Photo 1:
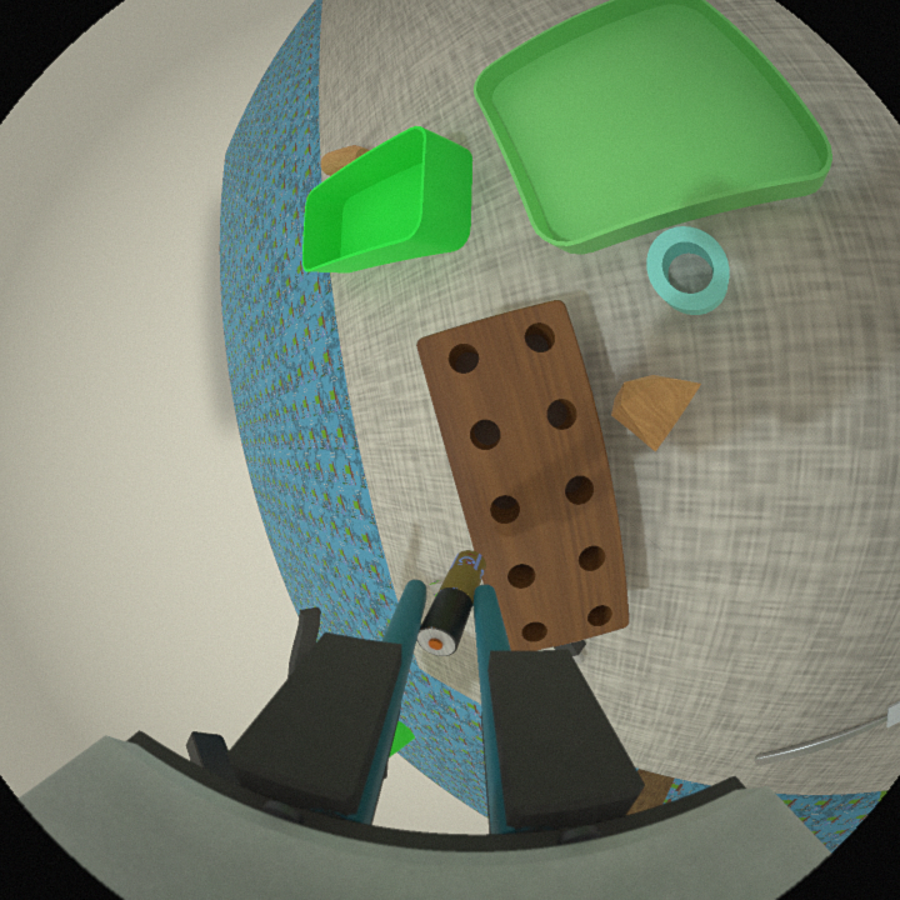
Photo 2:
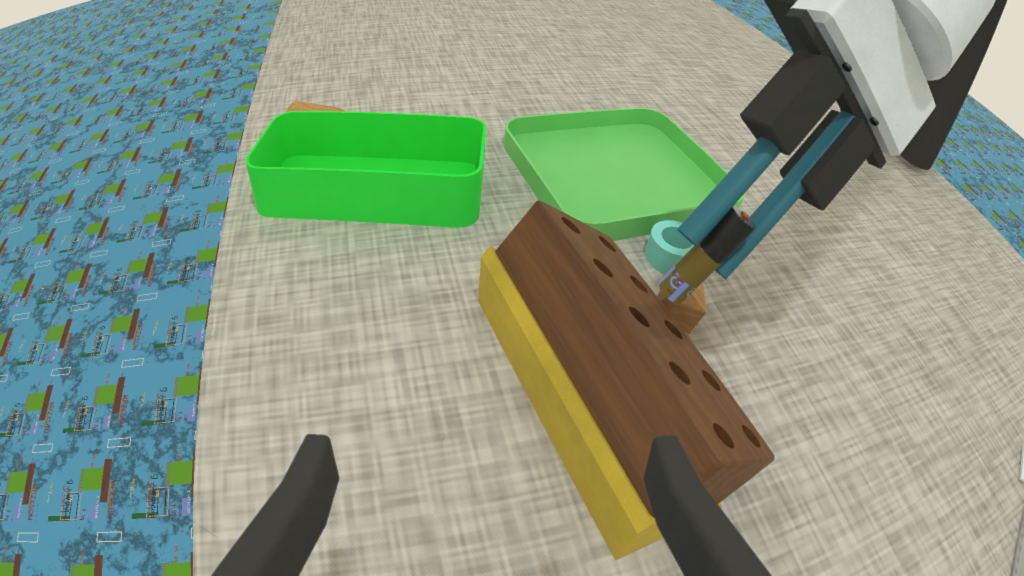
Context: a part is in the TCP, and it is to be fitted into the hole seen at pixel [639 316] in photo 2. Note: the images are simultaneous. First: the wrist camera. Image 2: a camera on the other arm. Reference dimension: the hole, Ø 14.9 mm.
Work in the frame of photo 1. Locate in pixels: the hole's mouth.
(505, 509)

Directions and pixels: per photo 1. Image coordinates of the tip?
(470, 563)

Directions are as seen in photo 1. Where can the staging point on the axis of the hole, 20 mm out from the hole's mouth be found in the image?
(505, 522)

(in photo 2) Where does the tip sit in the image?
(669, 292)

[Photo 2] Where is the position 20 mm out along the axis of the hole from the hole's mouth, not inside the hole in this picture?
(666, 289)

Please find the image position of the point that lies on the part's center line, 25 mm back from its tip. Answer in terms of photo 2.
(706, 256)

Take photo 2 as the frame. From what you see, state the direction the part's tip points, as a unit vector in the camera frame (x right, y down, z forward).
[-0.52, 0.65, 0.55]

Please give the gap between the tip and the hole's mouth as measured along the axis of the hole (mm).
24.7

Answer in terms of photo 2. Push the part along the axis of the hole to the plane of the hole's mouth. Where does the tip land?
(633, 329)

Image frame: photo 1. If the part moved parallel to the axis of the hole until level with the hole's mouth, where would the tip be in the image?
(475, 542)

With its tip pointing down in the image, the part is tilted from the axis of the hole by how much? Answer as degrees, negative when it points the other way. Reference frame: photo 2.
-0.8

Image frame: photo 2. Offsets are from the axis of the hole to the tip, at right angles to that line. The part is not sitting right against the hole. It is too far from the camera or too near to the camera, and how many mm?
Too near to the camera, by 23.2 mm.

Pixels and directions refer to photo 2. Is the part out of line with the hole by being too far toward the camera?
Yes

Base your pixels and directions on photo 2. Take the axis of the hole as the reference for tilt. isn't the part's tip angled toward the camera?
no
